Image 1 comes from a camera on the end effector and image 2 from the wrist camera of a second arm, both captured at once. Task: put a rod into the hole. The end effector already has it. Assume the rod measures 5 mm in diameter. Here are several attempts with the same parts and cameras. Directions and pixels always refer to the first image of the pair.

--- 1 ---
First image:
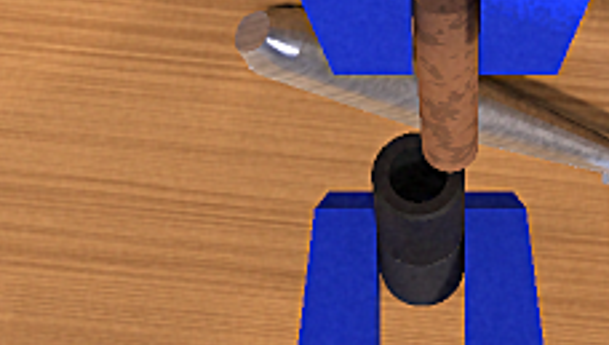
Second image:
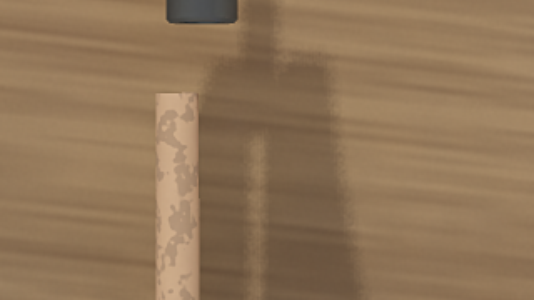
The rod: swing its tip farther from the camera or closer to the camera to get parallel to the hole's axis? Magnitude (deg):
0.3 deg closer
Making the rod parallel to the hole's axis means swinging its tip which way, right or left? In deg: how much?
0.5 deg left
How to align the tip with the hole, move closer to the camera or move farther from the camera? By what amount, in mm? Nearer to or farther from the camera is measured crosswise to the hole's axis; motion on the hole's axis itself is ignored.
0.3 mm farther
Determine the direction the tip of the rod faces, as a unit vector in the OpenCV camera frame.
[0.01, 0.44, 0.90]

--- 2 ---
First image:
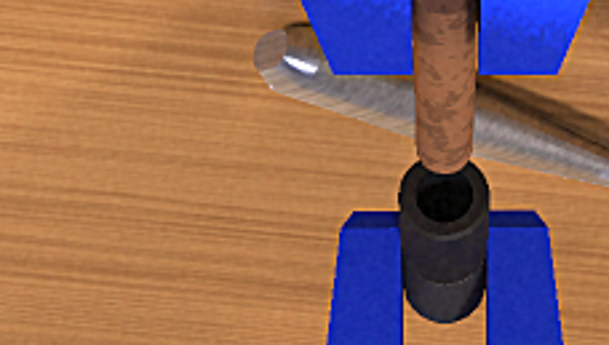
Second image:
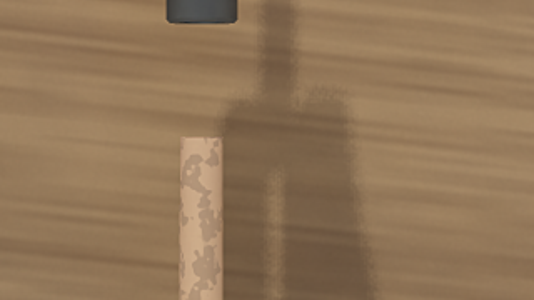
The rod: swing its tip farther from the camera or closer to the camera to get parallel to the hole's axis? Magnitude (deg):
0.1 deg closer
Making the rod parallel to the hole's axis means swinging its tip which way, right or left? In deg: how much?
0.2 deg right
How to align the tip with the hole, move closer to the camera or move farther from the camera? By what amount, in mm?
0.1 mm farther
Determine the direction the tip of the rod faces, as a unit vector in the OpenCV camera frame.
[0.00, 0.44, 0.90]

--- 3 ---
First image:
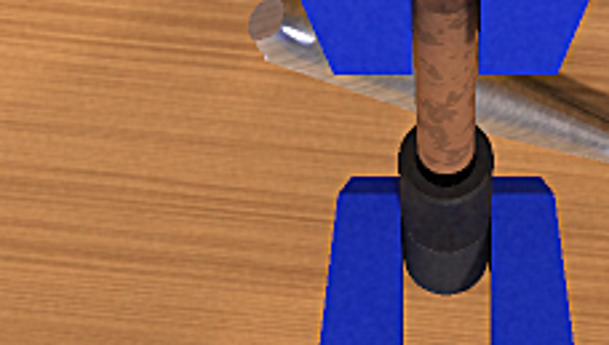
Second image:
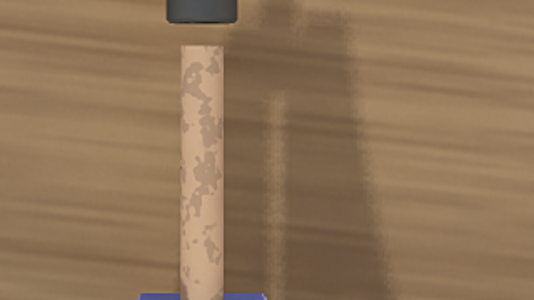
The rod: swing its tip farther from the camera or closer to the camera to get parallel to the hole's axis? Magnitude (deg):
0.0 deg
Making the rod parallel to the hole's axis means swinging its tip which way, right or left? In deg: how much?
0.0 deg
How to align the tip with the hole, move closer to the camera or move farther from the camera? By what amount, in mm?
0.0 mm
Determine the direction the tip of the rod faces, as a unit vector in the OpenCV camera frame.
[0.00, 0.44, 0.90]

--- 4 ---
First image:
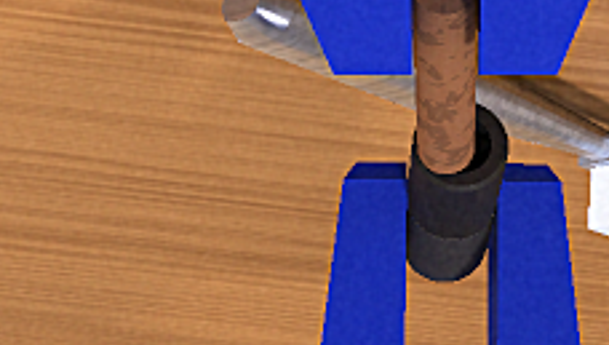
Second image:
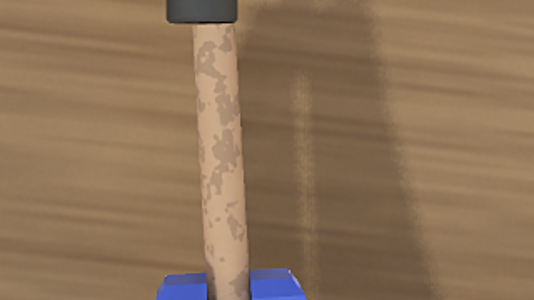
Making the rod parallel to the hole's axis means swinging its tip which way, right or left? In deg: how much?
3.2 deg left
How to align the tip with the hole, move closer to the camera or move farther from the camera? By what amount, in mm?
0.6 mm farther
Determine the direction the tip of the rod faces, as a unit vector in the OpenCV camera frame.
[0.00, 0.44, 0.90]

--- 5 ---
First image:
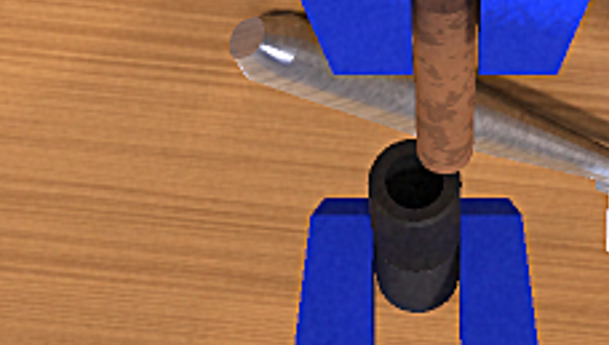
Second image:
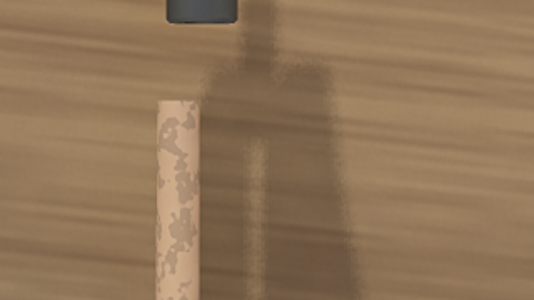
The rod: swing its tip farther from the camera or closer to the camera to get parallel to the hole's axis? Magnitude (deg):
0.0 deg
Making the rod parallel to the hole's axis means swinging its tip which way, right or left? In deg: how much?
0.1 deg right
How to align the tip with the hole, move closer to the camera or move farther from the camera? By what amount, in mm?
0.1 mm farther
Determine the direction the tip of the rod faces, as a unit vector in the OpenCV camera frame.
[0.00, 0.44, 0.90]

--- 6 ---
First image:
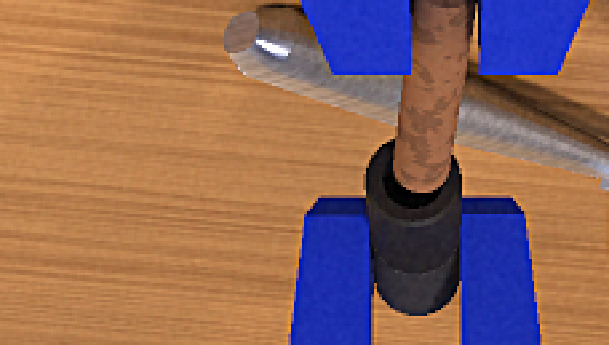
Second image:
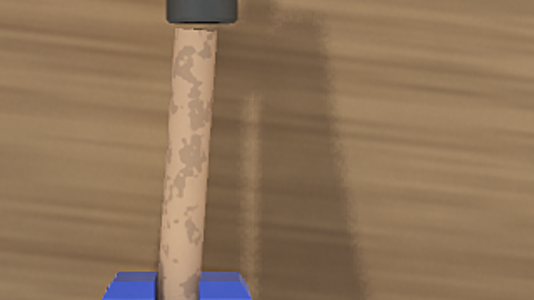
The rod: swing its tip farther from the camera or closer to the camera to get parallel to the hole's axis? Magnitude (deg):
3.4 deg farther
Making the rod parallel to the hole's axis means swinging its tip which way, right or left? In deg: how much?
4.0 deg right
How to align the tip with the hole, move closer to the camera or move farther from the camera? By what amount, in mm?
0.9 mm closer
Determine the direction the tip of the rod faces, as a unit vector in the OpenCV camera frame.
[-0.06, 0.50, 0.86]
